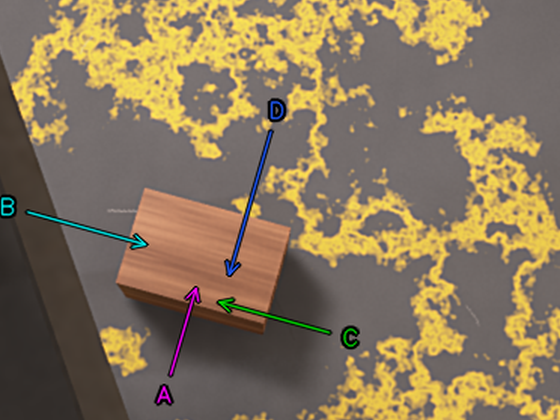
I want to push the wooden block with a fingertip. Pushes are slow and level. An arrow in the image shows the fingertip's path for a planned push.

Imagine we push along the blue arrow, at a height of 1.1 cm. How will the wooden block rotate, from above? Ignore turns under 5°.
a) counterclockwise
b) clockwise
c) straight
b
